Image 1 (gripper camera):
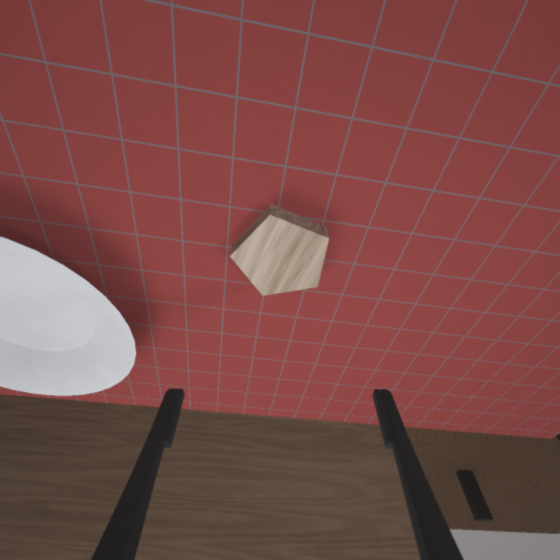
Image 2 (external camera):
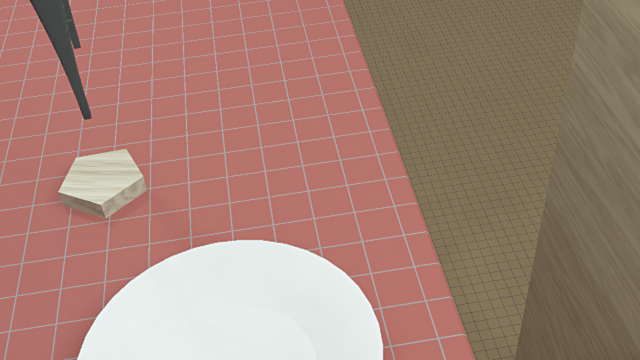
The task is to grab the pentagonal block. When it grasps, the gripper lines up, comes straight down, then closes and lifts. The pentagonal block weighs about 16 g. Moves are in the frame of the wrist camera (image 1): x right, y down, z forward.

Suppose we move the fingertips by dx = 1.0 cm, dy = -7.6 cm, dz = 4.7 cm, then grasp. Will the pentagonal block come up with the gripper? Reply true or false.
false

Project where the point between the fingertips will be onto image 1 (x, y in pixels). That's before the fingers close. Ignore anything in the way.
(297, 220)

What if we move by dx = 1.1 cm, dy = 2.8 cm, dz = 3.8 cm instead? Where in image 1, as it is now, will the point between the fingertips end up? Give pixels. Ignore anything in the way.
(300, 419)

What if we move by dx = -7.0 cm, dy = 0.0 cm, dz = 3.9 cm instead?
(143, 364)

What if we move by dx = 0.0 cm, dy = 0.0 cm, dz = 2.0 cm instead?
(278, 375)

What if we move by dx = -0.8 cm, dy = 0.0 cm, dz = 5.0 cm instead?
(264, 357)
